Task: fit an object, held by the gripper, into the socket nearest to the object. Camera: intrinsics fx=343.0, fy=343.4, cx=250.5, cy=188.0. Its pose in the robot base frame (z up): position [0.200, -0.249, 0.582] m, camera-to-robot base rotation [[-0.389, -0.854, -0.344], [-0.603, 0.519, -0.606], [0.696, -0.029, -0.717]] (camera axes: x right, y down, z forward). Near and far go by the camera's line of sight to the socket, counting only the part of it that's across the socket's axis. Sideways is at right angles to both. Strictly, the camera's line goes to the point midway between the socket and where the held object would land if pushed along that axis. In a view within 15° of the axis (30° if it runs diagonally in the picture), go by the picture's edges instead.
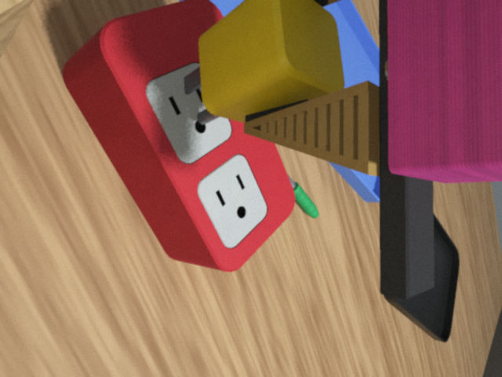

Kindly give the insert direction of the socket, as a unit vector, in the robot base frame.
[0.00, 0.00, -1.00]
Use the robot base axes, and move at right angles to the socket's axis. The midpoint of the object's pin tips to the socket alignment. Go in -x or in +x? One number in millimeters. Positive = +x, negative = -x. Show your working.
Move down in the image ≈ 2.1 mm, along [-0.99, 0.13, 0.00]
Move away from the camera ≈ -2.4 mm, along [-0.13, -0.99, 0.00]
x: 2.1 × -0.99 + -2.4 × -0.13 = -1.8 mm
So: -1.8
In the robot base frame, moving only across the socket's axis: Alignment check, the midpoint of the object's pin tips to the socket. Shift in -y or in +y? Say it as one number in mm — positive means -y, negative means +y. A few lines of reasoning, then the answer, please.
Move down in the image ≈ 2.1 mm, along [-0.99, 0.13, 0.00]
Move away from the camera ≈ -2.4 mm, along [-0.13, -0.99, 0.00]
y: 2.1 × 0.13 + -2.4 × -0.99 = 2.6 mm
So: -2.6
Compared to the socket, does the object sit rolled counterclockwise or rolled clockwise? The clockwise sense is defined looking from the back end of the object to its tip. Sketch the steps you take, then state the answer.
Across its tip, its midline runs from (199, 83) to (201, 124)
Matched to the socket, that would run from (189, 83) to (211, 123)
So it's rolled about 34° clockwise
So: Clockwise
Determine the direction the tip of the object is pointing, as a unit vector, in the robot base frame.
[-0.11, 0.08, -0.99]
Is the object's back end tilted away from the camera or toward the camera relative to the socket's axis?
Away
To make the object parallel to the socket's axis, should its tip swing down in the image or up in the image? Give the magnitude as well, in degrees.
Up, 7 deg
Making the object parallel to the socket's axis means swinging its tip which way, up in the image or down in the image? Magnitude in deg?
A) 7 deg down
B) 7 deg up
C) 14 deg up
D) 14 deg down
B
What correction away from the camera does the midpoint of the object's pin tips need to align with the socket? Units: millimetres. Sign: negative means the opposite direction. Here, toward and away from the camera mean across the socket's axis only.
-2.4
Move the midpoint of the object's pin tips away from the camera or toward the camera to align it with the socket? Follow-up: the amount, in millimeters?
Toward, 2.4 mm
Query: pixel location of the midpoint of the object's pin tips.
(200, 103)
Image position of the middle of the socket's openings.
(193, 112)
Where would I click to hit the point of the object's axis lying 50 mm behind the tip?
(308, 41)
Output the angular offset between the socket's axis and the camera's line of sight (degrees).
37 deg
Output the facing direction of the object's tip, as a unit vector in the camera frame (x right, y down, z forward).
[-0.69, 0.17, 0.70]
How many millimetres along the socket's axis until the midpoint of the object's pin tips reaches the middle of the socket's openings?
2.6 mm
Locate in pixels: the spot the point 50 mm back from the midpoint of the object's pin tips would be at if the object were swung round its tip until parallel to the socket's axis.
(309, 65)
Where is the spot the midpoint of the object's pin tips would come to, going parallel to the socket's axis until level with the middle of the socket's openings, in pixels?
(196, 105)
